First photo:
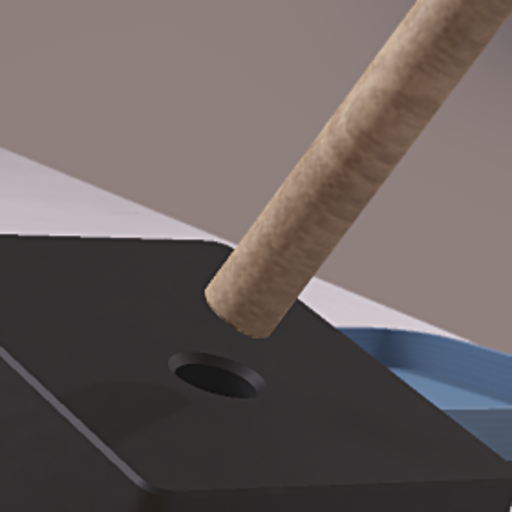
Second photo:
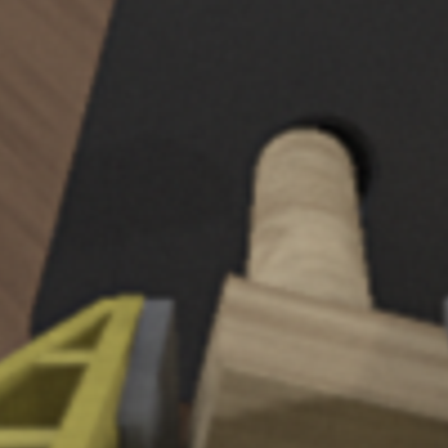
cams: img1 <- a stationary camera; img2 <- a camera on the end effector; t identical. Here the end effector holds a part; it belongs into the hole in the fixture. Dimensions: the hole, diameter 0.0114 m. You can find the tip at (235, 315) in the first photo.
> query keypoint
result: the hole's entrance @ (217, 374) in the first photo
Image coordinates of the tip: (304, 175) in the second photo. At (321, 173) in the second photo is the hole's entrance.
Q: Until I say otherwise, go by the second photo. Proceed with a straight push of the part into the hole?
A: No. Tilt the part's rear end 11° to the left and 16° toward the top of the picture, pivoting on its tip. Then slide it straight in.
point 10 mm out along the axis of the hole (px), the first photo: (237, 307)
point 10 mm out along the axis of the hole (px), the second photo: (305, 174)
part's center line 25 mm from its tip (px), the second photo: (306, 251)
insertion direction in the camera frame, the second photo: [0.17, -0.09, 0.98]
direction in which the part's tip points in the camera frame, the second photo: [-0.02, -0.35, 0.94]
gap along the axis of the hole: 9.0 mm
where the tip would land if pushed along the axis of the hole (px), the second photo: (319, 174)
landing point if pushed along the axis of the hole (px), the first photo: (217, 375)
